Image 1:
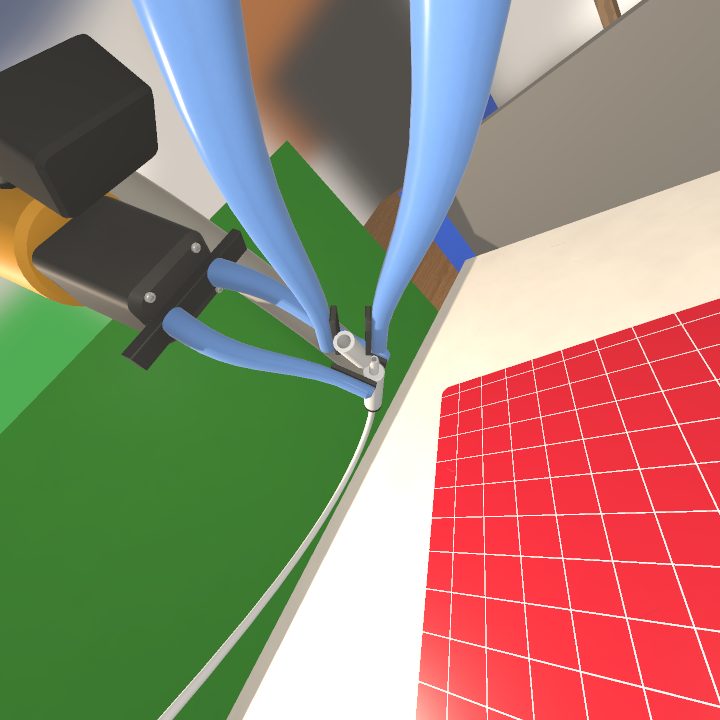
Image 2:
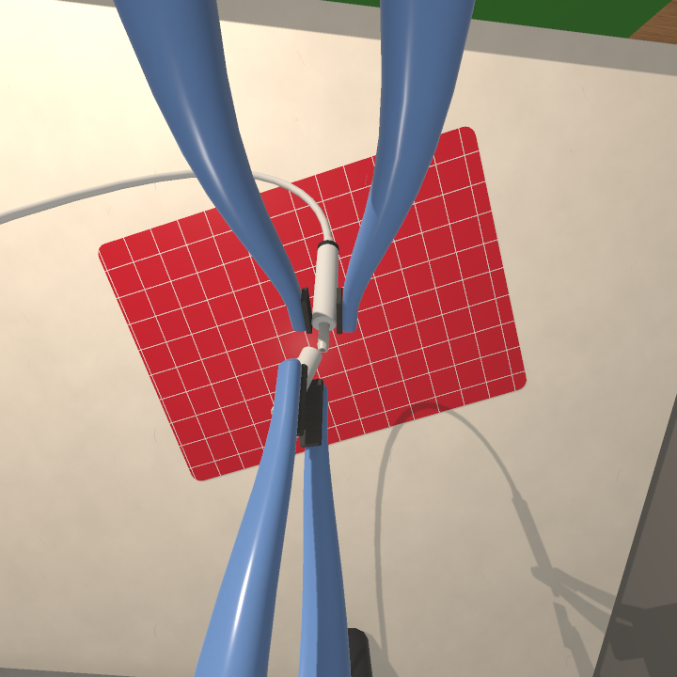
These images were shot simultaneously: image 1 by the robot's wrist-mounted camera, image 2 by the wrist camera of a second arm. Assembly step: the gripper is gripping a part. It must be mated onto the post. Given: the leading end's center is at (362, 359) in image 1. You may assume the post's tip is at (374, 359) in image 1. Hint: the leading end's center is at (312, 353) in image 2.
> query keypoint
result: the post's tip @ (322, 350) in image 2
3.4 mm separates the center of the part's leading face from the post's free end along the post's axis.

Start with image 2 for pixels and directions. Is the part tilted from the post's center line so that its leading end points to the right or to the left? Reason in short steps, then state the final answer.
Leading end at (312, 353)
10 mm back along its center line: (302, 374)
If it were straight, that would be at (310, 377)
The difference has a component of 8.6 px to the left
At about 2.81 px/mm, that's 8.6 / 2.81 = 3.1 mm
Its back end leans asin(3.1 / 10) = 18° that way, so its leading end points to the right
Answer: right

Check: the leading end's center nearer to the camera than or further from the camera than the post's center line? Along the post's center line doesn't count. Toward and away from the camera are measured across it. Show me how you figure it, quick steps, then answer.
Image 2: leading end at (312, 353), post at (322, 350)
Image 1: leading end at (362, 359), post at (374, 359)
Let g be the gap along the axis, d the offset away from image 2's camera, and s the offset to the right in image 2
s ≈ -3.9 mm
In image 2 it looks 1.2 mm out along the axis: 0.86 g + 0.5 d + 0.01 s = 1.2
In image 1 it looks -4.8 mm across the axis (right is positive): 0.89 d + 0.46 s = -4.8
Solving: g = 3.4 mm, d = -3.4 mm
Answer: nearer

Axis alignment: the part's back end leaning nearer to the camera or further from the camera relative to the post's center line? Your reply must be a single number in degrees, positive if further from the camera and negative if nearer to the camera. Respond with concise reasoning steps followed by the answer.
Leading end at (312, 353)
10 mm back along its center line: (302, 374)
If it were straight, that would be at (310, 377)
The difference has a component of 1.1 px nearer to the camera
At about 1.21 px/mm, that's 1.1 / 1.21 = 0.9 mm
Its back end leans asin(0.9 / 10) = 5° that way, so its leading end points further from the camera
Answer: -5
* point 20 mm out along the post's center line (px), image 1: (374, 335)
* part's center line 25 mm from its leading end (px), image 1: (345, 342)
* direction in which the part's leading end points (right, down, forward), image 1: [0.26, 0.23, 0.94]
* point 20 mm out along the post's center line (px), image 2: (320, 398)
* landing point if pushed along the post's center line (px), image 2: (313, 345)
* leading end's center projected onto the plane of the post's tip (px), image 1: (363, 362)

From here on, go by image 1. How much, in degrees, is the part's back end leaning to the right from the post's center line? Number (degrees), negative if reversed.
-13

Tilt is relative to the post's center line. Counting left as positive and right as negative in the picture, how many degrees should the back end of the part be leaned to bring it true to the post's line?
-13°

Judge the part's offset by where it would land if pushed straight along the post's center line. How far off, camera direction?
1.7 mm too close to the camera.

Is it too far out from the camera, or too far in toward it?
Too far in toward the camera, 1.7 mm.
